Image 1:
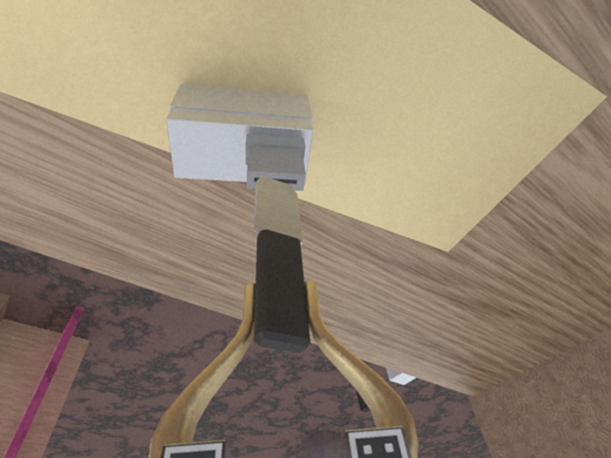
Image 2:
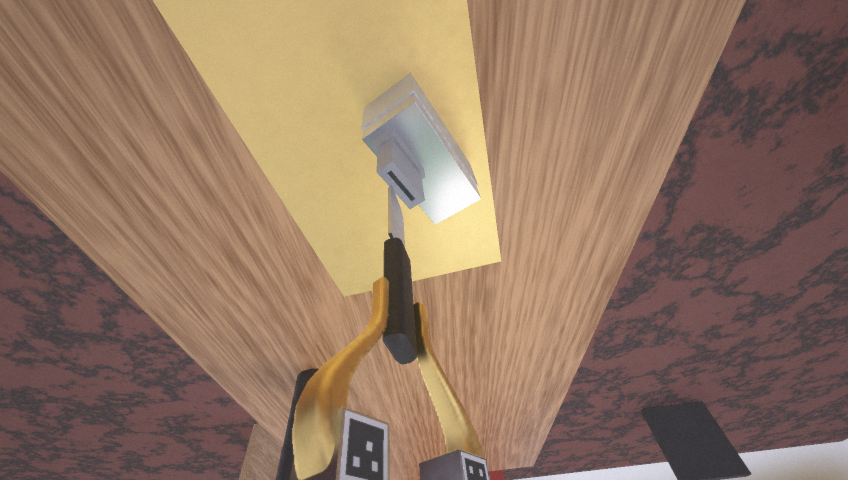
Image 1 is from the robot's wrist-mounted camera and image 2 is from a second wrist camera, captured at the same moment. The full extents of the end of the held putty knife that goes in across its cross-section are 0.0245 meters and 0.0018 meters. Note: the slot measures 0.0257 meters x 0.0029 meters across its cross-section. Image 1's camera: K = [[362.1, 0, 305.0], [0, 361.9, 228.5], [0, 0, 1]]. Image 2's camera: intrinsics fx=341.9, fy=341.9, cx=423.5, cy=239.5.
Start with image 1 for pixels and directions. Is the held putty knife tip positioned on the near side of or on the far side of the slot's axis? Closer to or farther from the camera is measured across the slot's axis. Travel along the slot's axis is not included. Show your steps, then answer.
Image 1: tip at (276, 181), slot at (276, 181)
Image 2: tip at (395, 197), slot at (401, 186)
Let g be the gap along the axis, d the offset away from image 1's camera, and s the offset to the right in image 1
s ≈ 0.5 mm
In image 1 it looks -0.1 mm out along the axis: 0.56 g + 0.83 d = -0.1
In image 2 it looks 5.9 mm out along the axis: 0.54 g - 0.53 d - 0.66 s = 5.9
Solving: g = 6.9 mm, d = -4.8 mm
=> Near side
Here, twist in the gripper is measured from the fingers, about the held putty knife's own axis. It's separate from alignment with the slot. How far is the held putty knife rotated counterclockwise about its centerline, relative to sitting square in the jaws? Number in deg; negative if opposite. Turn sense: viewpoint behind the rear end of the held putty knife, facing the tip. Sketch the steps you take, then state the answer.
Across its tip, its midline runs from (261, 175) to (291, 186)
Square in the fingers, that would run from (260, 181) to (292, 180)
So it's rolled about 24° clockwise
=> -24
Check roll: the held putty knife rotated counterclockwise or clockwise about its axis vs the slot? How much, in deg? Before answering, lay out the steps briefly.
Across its tip, its midline runs from (261, 175) to (291, 186)
Matched to the slot, that would run from (260, 180) to (292, 182)
So it's rolled about 19° clockwise
=> Clockwise, 19°
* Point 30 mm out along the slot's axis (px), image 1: (277, 212)
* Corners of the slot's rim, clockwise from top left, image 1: (254, 178), (297, 180), (297, 184), (254, 182)
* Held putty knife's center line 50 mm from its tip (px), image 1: (278, 240)
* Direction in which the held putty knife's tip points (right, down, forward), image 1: [-0.08, -0.66, 0.75]
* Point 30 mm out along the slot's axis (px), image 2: (403, 216)
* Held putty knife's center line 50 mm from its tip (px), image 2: (397, 253)
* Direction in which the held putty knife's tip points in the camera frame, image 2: [-0.08, -0.66, 0.75]
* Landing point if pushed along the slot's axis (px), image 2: (395, 190)
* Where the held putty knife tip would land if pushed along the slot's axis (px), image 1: (276, 174)
